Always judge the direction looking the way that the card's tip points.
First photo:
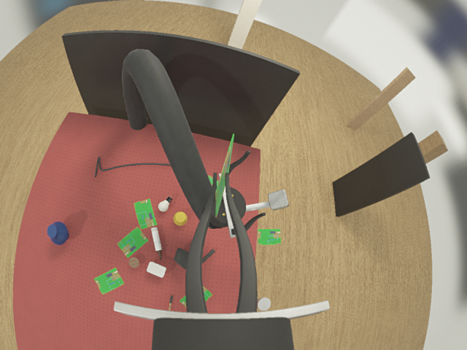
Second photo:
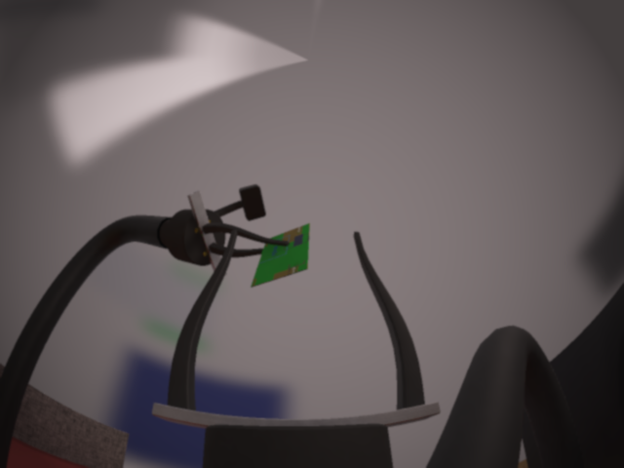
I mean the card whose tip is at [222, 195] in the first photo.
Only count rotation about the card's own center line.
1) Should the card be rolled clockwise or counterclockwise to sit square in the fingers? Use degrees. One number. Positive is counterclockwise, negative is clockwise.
15

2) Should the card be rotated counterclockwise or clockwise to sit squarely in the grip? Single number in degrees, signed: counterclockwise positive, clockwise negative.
15
